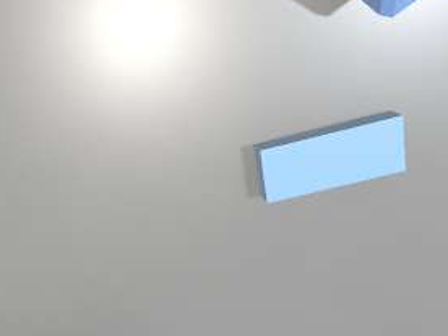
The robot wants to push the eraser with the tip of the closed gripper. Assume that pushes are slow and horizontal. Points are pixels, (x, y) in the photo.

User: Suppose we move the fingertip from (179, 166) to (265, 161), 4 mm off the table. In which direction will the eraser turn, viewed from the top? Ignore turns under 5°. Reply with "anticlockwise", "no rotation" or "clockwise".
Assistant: no rotation

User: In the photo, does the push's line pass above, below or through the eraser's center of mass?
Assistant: Through it
